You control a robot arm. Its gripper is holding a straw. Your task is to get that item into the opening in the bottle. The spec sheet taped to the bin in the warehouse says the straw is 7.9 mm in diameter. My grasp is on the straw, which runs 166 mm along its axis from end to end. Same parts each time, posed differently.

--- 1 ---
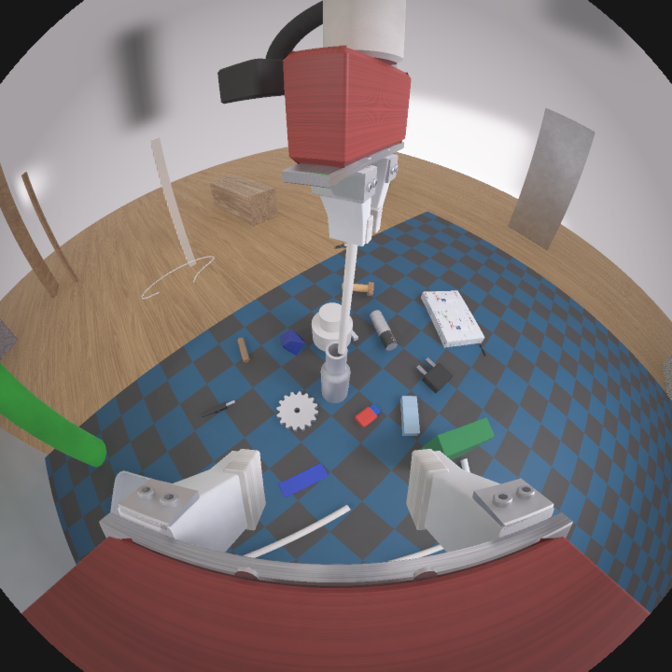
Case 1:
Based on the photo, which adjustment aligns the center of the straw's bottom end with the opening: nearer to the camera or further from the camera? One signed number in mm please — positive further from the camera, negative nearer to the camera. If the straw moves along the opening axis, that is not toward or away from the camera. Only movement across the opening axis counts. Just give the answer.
2.5

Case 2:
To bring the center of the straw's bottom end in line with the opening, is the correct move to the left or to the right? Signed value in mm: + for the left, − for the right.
5.2

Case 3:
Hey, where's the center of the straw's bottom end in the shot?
(341, 351)

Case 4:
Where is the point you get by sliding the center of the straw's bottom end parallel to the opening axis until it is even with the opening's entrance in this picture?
(341, 352)

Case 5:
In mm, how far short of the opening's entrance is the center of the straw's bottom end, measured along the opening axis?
1.9 mm

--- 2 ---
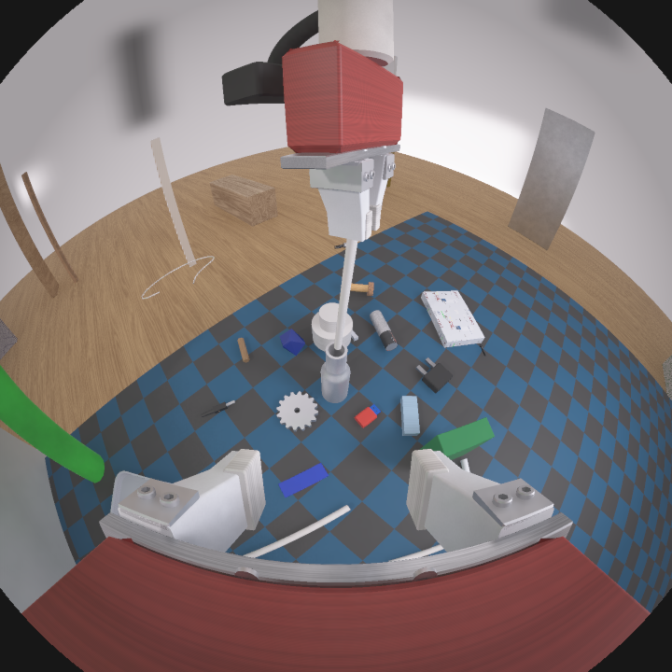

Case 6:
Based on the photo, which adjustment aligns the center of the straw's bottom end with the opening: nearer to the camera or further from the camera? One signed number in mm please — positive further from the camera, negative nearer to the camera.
-1.9

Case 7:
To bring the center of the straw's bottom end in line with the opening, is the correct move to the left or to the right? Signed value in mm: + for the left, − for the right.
1.0

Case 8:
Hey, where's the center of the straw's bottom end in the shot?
(337, 346)

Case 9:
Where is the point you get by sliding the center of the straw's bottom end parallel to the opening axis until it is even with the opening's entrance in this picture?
(337, 348)

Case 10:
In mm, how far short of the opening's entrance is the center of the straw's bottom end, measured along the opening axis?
3.2 mm

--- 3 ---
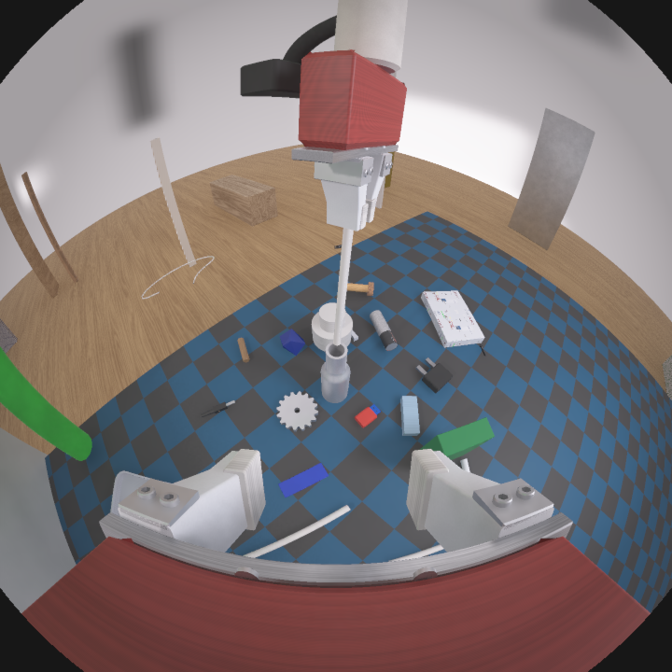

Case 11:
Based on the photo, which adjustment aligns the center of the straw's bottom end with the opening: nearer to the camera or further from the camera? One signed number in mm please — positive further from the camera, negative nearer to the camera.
-8.2

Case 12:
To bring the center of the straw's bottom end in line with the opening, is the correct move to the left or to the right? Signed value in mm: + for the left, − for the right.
0.0

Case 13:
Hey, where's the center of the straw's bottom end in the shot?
(336, 342)

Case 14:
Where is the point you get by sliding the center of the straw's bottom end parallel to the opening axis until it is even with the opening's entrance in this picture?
(336, 343)

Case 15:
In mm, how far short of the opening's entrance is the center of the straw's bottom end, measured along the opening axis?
1.9 mm
